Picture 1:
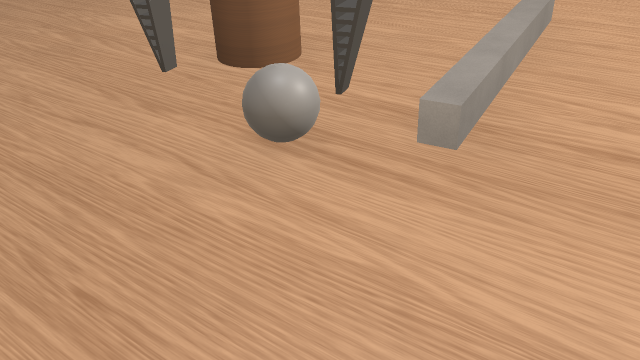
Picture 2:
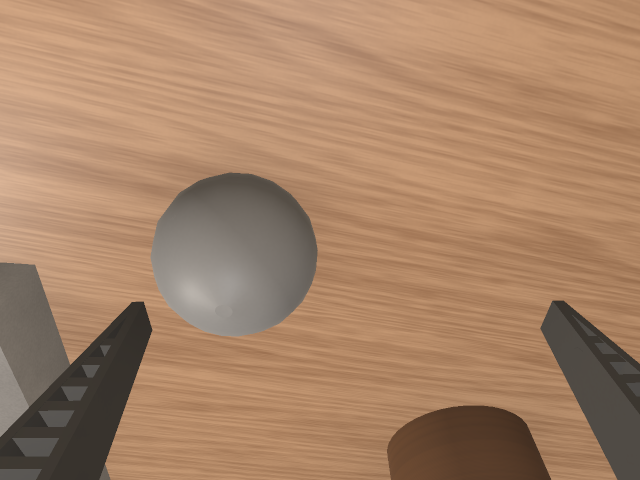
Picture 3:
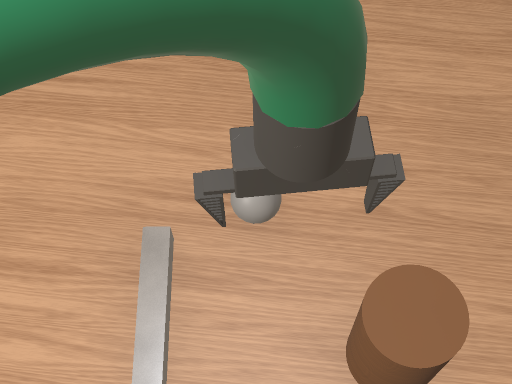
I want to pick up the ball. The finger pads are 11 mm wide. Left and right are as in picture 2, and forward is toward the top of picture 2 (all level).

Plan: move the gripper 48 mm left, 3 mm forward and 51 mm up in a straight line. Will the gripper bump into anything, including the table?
No.
